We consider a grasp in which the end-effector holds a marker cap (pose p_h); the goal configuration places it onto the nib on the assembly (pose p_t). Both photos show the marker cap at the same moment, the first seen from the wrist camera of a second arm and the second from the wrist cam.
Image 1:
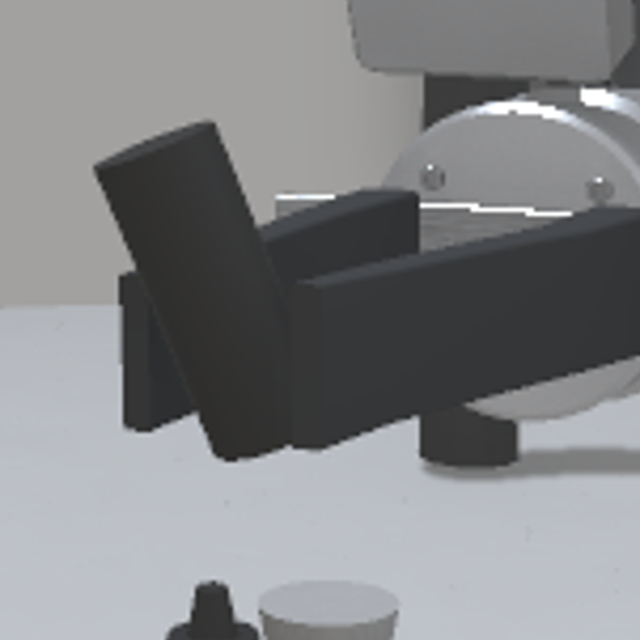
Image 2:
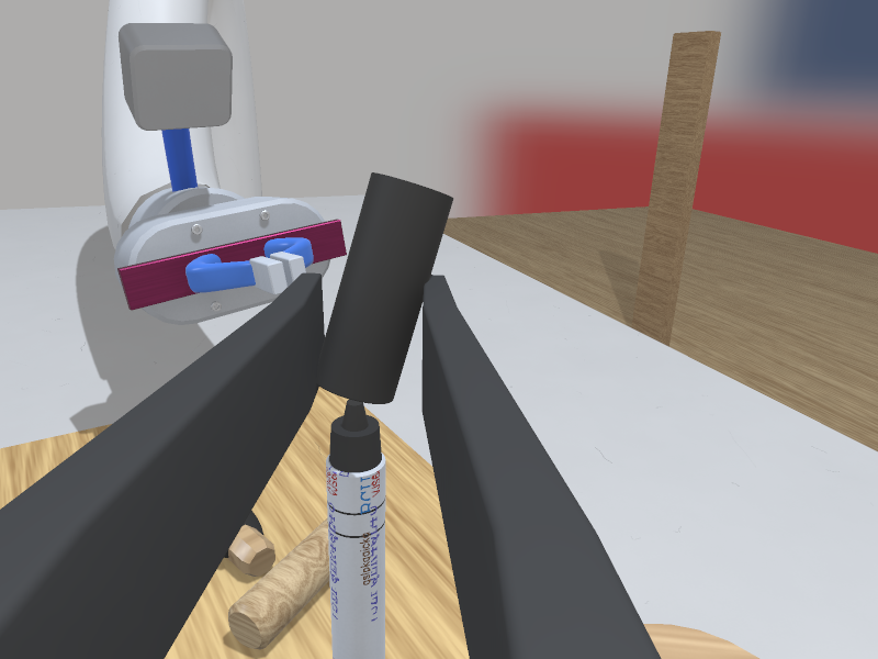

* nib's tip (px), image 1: (211, 586)
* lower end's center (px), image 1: (271, 434)
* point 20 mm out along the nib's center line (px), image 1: (207, 432)
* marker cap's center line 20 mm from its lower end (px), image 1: (218, 300)
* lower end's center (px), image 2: (353, 389)
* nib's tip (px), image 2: (354, 401)
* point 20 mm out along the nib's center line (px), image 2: (353, 325)
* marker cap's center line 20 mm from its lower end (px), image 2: (380, 296)
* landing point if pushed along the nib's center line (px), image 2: (354, 451)
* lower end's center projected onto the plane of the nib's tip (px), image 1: (273, 537)

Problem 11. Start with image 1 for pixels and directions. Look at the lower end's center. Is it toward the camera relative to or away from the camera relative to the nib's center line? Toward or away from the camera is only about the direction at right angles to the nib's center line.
away

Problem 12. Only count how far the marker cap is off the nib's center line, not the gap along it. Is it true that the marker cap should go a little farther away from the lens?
No

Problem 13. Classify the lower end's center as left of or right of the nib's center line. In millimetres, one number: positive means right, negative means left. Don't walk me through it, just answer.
8.3

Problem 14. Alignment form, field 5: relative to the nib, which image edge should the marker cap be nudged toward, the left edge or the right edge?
Left edge

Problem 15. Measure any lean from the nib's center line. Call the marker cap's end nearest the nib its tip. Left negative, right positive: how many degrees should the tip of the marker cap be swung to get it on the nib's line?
-19°

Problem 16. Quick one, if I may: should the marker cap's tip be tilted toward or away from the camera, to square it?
Toward

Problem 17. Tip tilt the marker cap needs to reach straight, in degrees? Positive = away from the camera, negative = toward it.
-4°

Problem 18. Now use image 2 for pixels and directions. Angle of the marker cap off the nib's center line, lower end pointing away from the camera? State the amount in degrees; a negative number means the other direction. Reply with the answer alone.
-11

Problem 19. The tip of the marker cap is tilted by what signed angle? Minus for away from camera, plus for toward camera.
+11°
